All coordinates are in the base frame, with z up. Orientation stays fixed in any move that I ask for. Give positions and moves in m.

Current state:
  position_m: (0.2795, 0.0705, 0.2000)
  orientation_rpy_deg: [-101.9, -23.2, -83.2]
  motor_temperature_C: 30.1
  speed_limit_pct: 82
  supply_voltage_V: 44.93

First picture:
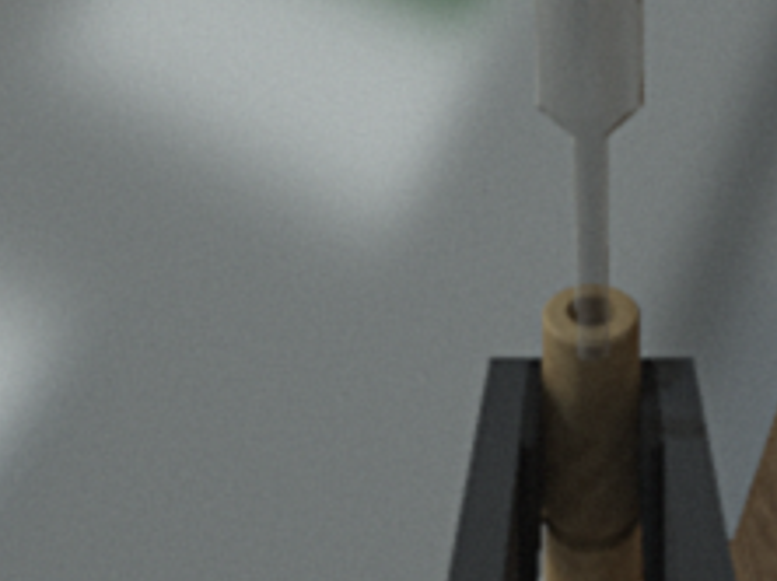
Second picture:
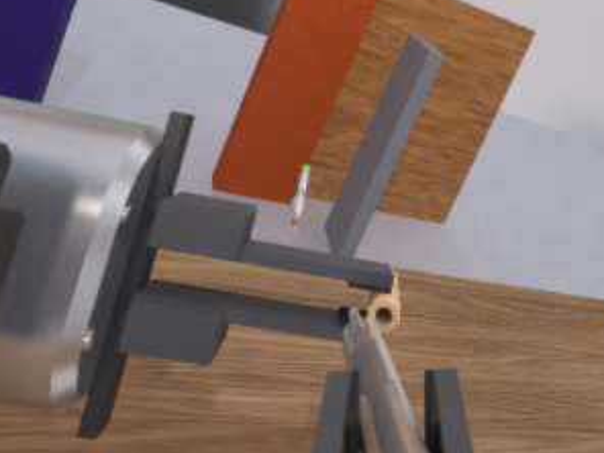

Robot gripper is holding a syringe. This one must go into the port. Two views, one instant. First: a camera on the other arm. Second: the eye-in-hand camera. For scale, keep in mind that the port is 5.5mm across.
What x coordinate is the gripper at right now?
0.2795 m
